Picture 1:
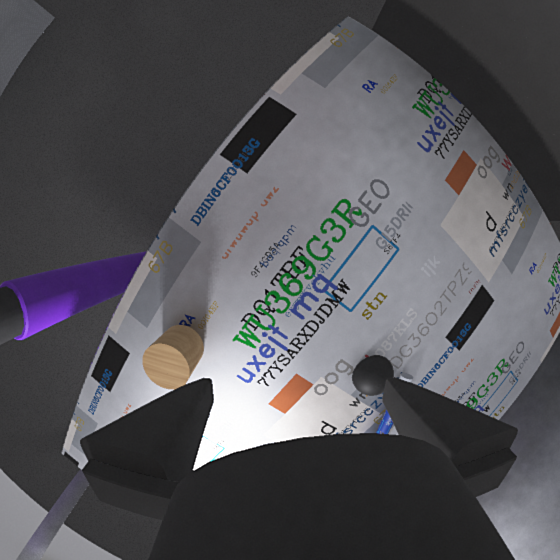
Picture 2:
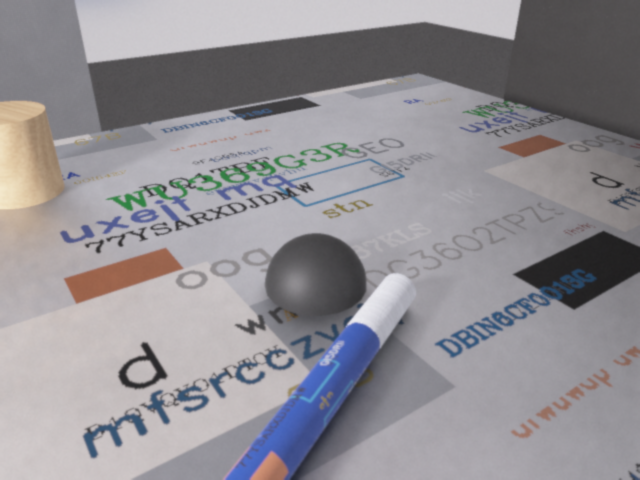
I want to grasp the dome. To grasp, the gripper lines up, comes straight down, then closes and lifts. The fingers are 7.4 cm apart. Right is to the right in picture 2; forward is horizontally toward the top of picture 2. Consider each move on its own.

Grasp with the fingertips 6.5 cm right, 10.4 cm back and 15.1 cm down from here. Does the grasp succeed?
No

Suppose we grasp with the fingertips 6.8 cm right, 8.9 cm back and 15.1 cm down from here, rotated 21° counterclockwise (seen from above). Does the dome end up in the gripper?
No.

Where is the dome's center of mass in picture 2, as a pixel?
[315, 268]
